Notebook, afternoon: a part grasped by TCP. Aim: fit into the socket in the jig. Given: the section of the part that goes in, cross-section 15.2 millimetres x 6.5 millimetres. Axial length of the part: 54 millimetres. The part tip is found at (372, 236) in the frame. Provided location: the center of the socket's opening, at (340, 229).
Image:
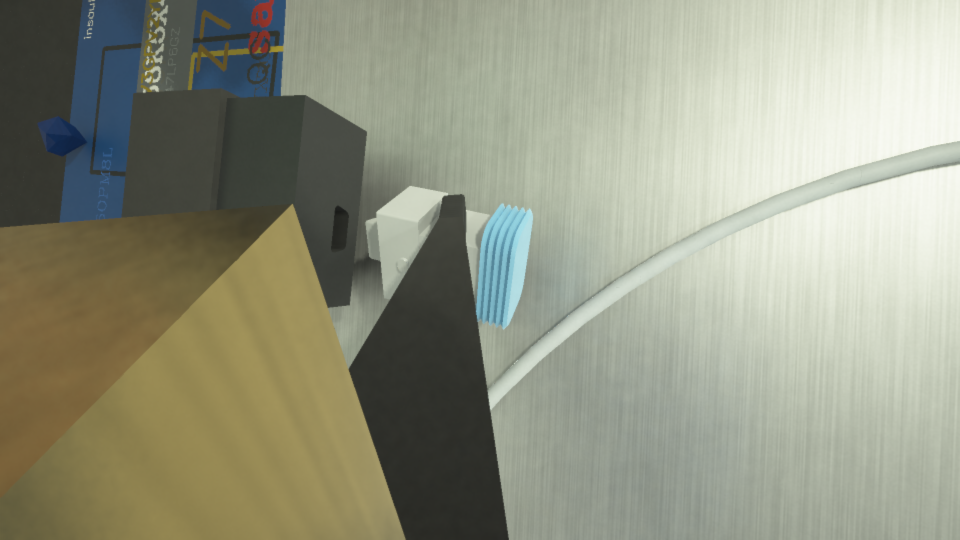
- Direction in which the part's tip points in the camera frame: [-0.94, -0.22, 0.25]
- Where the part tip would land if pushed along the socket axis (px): (337, 233)

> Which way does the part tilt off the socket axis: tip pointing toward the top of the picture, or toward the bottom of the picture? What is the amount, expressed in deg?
7° up

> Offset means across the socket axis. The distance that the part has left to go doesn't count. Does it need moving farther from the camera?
Yes.

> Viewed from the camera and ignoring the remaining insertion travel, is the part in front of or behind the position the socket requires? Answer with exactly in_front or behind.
in_front

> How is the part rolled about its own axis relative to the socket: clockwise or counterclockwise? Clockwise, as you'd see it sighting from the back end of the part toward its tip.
Counterclockwise

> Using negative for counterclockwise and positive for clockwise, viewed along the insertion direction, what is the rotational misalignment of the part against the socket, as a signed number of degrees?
-32°

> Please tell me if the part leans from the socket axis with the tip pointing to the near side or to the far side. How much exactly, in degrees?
3° to the near side

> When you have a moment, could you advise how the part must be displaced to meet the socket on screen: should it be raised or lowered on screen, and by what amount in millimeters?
Raised, 1.3 mm

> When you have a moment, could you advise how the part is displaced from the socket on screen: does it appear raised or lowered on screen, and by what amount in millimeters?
Lowered, 1.3 mm
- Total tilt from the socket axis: 8°
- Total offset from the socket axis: 2.2 mm
